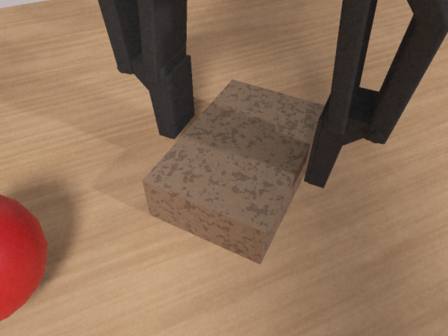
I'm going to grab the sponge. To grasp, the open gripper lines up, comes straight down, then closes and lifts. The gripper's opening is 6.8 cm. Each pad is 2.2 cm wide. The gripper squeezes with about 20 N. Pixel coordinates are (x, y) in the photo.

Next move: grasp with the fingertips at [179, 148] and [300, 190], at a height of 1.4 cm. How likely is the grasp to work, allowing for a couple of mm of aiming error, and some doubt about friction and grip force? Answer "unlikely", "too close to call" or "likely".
likely
